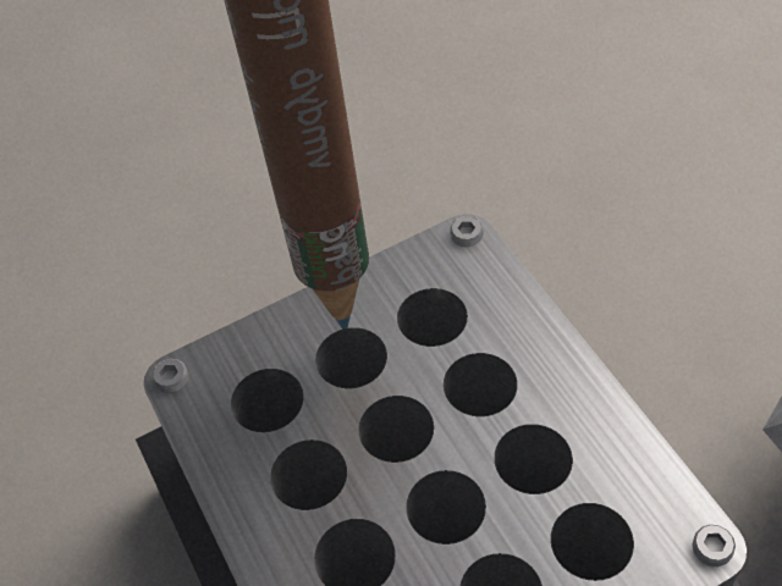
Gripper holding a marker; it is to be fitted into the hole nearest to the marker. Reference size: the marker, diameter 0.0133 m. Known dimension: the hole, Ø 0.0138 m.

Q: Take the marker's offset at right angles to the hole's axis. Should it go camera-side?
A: Yes.
